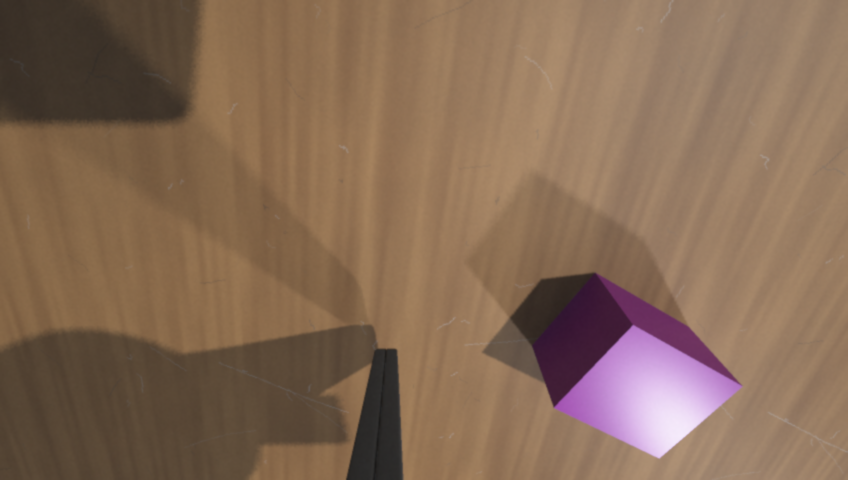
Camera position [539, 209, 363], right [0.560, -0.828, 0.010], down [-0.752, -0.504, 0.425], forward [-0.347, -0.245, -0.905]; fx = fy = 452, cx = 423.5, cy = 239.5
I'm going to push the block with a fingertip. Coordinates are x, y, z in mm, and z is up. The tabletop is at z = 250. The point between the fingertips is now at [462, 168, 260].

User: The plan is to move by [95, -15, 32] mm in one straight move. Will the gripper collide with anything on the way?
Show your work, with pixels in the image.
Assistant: Path of the gripper's tip: [387, 360] to [775, 137]
Height above the table: 10 mm to 42 mm
Nothing is in the way.
Answer: No

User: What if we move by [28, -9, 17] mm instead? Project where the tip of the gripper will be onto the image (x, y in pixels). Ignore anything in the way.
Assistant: [479, 346]

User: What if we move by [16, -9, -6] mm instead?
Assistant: [443, 322]
